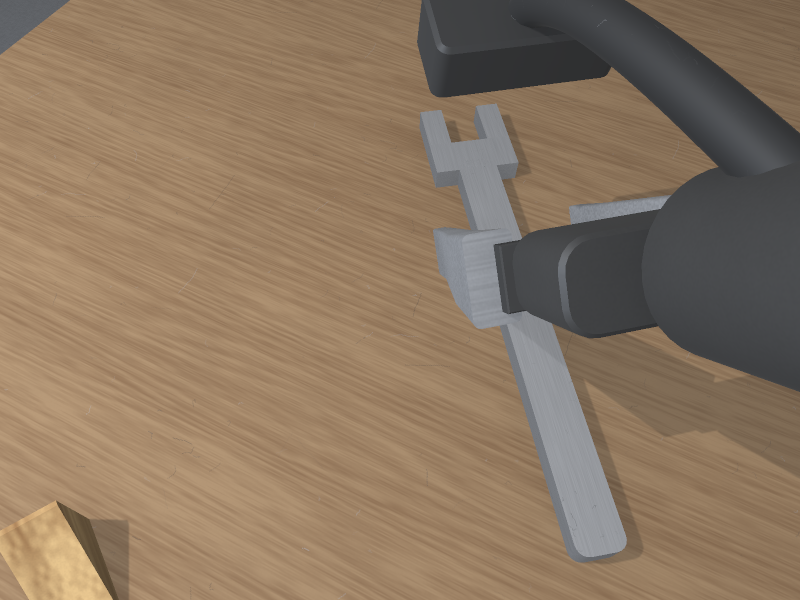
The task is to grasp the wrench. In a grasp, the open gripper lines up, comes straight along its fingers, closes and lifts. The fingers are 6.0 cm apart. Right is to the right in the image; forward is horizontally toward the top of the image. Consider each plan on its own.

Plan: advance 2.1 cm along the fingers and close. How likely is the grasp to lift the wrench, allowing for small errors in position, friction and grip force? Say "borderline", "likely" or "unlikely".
likely

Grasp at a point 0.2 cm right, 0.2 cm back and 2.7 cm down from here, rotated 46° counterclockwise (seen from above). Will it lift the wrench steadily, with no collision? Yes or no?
No
